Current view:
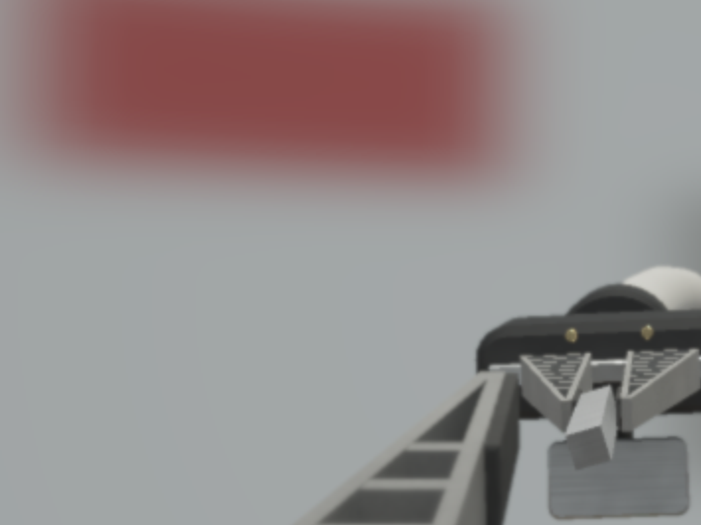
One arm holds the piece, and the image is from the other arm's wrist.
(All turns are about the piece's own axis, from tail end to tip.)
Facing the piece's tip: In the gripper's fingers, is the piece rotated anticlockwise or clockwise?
Anticlockwise

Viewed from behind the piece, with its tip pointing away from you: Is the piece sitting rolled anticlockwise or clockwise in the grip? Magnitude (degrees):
Clockwise, 14°
